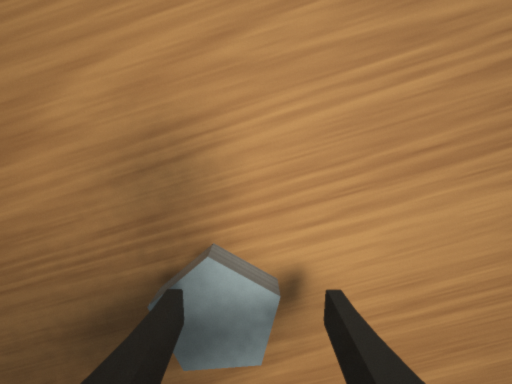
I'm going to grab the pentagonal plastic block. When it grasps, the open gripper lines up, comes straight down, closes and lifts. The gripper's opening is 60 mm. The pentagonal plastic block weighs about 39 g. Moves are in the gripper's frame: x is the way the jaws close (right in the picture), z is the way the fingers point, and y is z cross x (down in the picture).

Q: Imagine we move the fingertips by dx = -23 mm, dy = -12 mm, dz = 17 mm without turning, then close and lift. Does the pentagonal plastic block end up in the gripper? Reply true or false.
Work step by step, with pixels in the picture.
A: Open fingertips: [145, 259] and [268, 260]
Their height above the table: 10 mm
Way in: clear.
The fingers overlap it by 6 mm from their tips.
They only catch its edge, so the first finger pushes it aside.
Answer: false

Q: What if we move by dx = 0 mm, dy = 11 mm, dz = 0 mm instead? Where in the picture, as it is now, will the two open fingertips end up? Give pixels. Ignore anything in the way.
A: [184, 328] and [322, 328]

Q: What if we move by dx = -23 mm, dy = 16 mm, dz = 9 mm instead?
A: [141, 322] and [268, 322]

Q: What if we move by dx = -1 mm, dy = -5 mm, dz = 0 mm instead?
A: [179, 295] and [321, 295]

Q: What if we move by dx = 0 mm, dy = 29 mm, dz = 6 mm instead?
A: [190, 351] and [317, 351]
